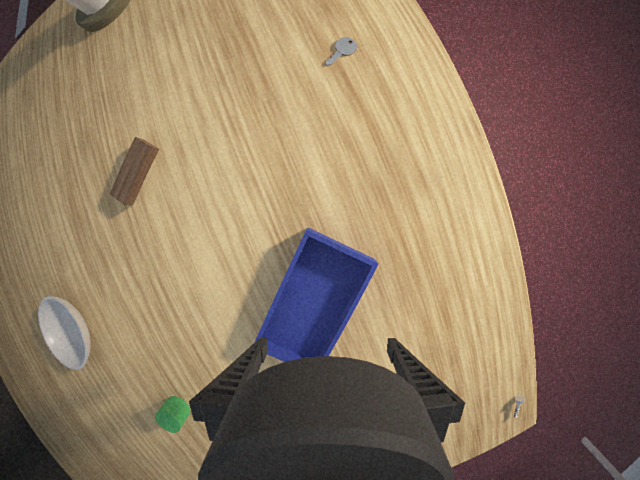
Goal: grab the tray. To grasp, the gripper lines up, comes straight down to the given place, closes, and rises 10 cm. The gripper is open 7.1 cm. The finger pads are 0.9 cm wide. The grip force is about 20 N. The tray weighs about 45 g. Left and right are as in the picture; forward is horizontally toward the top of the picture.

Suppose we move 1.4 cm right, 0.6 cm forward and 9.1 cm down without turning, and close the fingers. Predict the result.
It's held firmly, and lifts cleanly.

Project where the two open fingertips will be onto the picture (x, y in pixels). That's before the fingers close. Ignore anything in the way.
(302, 290) and (383, 289)

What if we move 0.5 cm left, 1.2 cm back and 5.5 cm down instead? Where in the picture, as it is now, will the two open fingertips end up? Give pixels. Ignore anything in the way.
(275, 325) and (366, 325)

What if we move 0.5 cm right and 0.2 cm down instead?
(276, 343) and (394, 343)
